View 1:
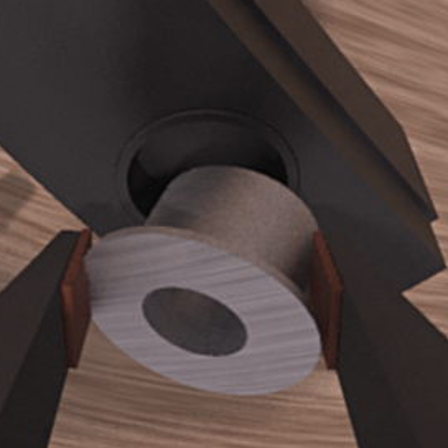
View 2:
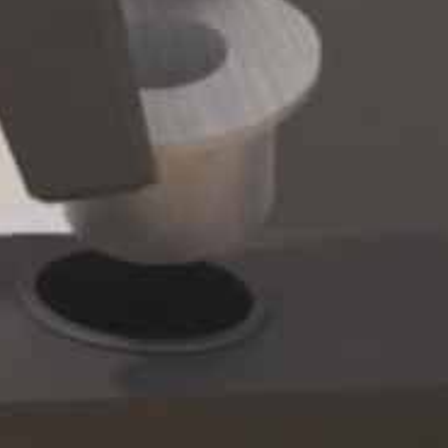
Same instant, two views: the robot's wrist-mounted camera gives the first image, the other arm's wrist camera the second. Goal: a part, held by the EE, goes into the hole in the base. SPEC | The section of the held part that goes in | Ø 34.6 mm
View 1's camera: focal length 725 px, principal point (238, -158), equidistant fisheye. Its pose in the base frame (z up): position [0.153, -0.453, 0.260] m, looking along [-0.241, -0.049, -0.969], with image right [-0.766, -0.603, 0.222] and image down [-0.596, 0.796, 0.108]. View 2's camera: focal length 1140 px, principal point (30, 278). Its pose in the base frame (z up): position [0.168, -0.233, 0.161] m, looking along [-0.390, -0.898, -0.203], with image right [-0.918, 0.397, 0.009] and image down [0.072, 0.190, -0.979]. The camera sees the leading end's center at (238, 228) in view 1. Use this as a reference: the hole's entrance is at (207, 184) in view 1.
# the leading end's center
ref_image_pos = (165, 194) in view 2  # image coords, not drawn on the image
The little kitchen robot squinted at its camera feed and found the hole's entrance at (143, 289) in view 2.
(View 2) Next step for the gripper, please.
Tilt the part's rear end 6° to the right and 19° further from the camera, pivoting on its leading end. Shift the part 0.002 m to the left and 0.006 m nearer to the camera. Then guide it straight in.
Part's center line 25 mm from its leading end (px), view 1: (197, 315)
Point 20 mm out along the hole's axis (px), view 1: (208, 246)
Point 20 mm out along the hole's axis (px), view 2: (153, 175)
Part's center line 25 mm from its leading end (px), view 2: (160, 64)
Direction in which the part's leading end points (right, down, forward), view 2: [0.11, 0.74, 0.67]
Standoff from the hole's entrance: 0.015 m
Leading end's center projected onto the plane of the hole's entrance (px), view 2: (157, 276)
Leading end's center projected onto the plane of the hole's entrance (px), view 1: (236, 184)
